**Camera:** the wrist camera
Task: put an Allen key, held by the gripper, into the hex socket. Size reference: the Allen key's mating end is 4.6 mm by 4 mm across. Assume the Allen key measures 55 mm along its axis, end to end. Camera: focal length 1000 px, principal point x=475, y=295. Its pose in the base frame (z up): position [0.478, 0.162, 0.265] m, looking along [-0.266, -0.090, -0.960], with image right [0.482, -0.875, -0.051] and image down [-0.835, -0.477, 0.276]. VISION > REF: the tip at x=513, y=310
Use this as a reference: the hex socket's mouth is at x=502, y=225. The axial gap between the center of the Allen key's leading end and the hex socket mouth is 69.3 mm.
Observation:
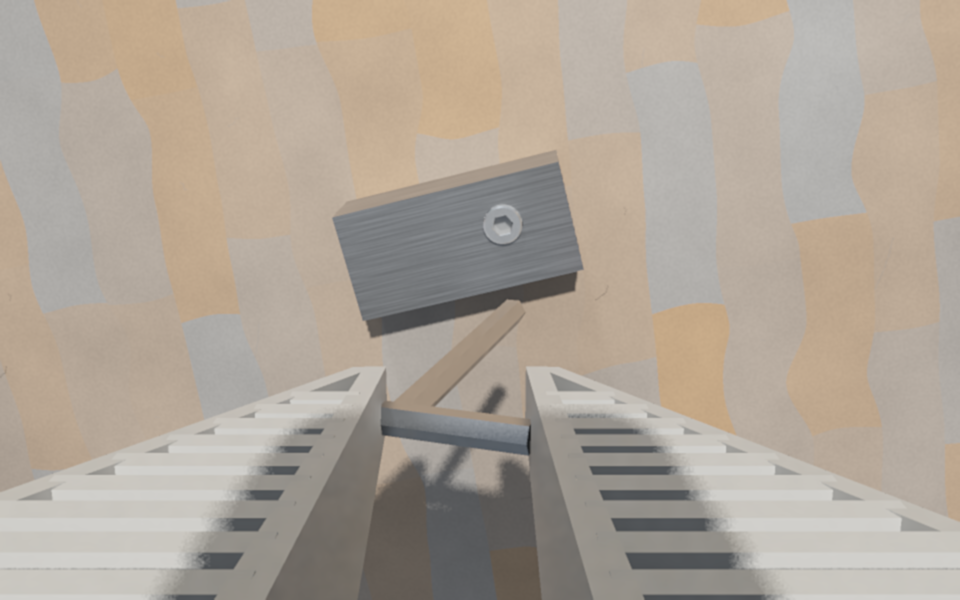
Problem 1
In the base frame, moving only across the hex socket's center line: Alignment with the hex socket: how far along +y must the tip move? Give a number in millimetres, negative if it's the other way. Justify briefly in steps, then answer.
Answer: Move right ≈ -3.8 mm, along [0.48, -0.88, 0.00]
Move down in the image ≈ -0.8 mm, along [-0.88, -0.48, 0.00]
y: -3.8 × -0.88 + -0.8 × -0.48 = 3.7 mm
Answer: 3.7
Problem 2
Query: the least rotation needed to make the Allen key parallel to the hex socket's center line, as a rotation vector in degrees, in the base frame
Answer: [14, 8, 0]
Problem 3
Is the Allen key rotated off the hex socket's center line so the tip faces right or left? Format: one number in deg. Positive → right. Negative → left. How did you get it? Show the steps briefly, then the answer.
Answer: Tip at x=513, y=310
50 mm back along its center line: x=404, y=413
If it were straight, that would be at x=508, y=420
The difference has a component of 104.3 px left
At about 7.5 px/mm, that's 104.3 / 7.5 = 13.9 mm
Its tail end leans asin(13.9 / 50) = 16° that way, so its tip points right
Answer: 16
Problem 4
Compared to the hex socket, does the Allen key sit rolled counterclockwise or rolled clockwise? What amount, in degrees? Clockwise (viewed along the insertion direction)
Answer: Clockwise, 14°
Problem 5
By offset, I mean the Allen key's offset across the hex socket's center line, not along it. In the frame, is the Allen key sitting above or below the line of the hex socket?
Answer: Below
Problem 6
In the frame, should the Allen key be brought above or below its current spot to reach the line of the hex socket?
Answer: Above
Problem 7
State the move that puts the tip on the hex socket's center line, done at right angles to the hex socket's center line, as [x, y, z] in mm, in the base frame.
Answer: [-1.1, 3.7, 0.0]
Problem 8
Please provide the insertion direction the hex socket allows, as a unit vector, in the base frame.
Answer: [0.00, 0.00, -1.00]
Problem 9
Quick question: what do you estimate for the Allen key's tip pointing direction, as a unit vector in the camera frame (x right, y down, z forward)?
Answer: [0.33, -0.26, 0.91]
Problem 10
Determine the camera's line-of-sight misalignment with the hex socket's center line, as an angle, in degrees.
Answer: 12°
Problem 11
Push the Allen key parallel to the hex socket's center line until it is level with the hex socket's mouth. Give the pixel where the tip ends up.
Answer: x=517, y=228
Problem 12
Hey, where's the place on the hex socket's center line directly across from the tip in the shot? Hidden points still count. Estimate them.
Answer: x=492, y=306
